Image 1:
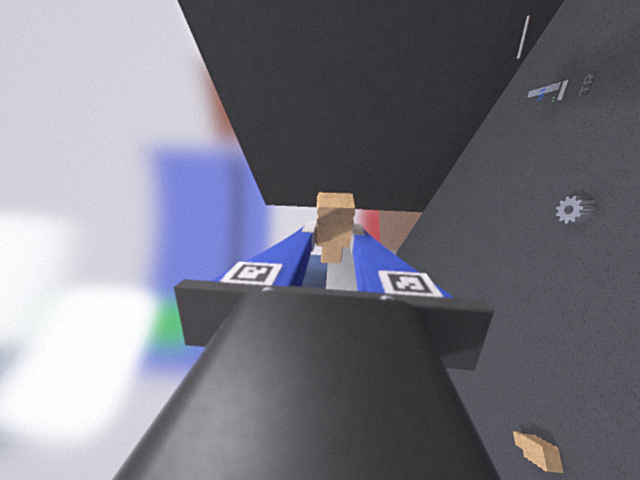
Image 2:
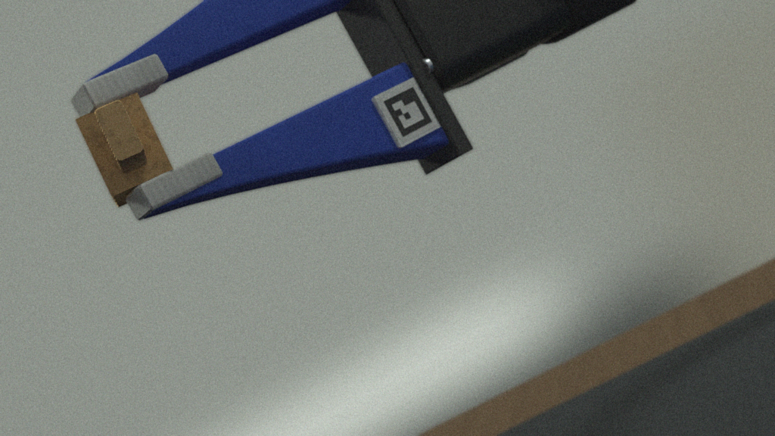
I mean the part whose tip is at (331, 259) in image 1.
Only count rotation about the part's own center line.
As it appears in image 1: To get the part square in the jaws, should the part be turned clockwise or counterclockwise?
Clockwise
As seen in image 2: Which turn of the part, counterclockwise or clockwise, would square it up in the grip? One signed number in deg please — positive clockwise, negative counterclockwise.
-4
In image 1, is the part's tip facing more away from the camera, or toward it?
Away
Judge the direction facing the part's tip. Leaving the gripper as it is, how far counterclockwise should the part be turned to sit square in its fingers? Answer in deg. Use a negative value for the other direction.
4
